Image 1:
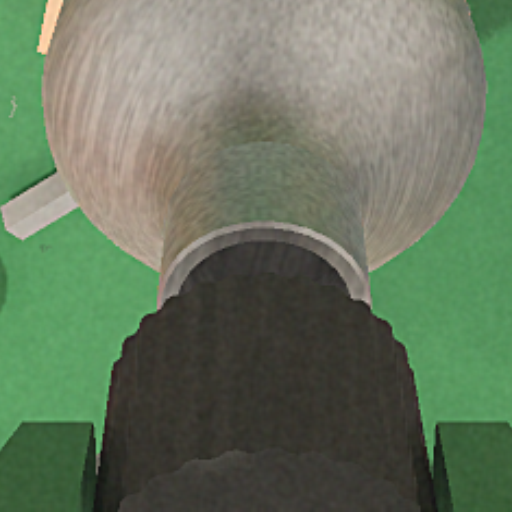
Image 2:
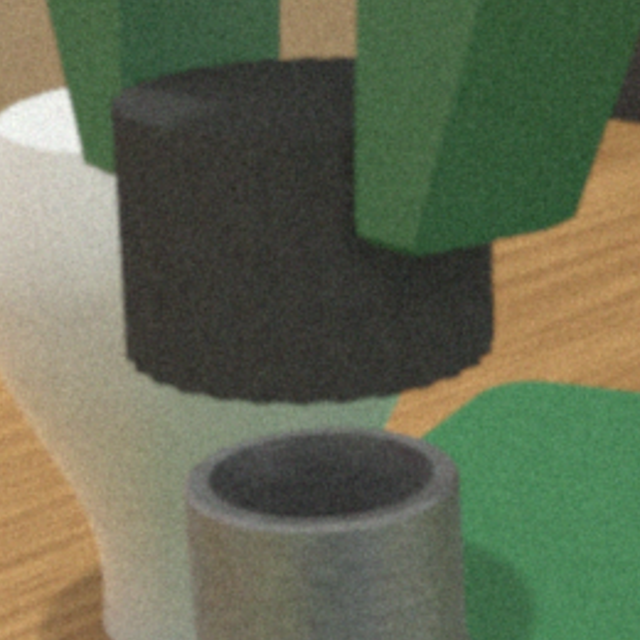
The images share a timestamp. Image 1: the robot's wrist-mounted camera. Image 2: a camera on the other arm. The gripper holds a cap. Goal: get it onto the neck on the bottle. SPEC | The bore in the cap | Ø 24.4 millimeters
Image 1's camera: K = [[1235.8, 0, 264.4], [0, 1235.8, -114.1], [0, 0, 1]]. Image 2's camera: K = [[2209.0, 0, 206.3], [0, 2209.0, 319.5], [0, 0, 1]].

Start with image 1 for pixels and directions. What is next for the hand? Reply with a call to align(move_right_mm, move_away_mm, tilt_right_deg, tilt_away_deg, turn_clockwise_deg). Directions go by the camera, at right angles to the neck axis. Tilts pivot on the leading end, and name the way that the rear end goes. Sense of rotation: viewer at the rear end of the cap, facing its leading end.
align(0.2, -0.2, -1, 1, 0)
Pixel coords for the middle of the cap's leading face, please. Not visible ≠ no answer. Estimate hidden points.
(262, 396)
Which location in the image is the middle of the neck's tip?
(264, 311)
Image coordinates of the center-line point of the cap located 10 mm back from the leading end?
(263, 478)
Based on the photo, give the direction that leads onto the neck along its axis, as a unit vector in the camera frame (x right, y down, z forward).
[0.00, -0.39, 0.92]
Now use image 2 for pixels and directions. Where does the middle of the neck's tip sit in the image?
(320, 473)
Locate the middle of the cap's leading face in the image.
(309, 342)
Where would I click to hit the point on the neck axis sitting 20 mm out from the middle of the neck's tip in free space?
(306, 243)
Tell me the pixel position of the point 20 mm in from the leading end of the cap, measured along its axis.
(301, 104)
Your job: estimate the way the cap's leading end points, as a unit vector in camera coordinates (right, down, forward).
[0.05, 0.95, 0.30]
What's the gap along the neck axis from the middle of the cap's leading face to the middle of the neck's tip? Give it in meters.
0.0116 m
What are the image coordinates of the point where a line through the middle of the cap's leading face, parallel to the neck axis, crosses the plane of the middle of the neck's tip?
(316, 473)
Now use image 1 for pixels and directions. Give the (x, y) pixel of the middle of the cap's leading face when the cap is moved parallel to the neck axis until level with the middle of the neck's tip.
(262, 313)
